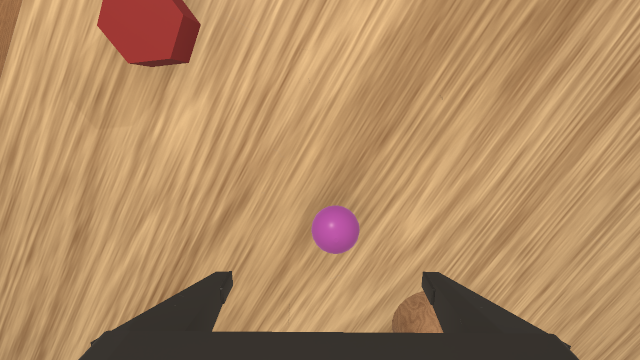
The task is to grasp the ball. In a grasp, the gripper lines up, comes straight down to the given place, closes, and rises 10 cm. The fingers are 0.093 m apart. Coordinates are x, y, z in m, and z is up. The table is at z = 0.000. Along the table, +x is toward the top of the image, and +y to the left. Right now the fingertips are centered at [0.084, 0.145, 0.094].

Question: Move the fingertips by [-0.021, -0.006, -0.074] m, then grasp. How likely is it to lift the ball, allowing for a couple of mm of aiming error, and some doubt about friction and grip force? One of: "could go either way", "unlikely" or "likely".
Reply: could go either way

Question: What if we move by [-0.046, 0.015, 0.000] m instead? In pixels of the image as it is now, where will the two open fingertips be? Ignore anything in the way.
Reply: [211, 354] and [386, 355]

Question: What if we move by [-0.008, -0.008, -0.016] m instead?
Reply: [256, 273] and [426, 274]

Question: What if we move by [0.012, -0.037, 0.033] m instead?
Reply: [301, 300] and [548, 301]
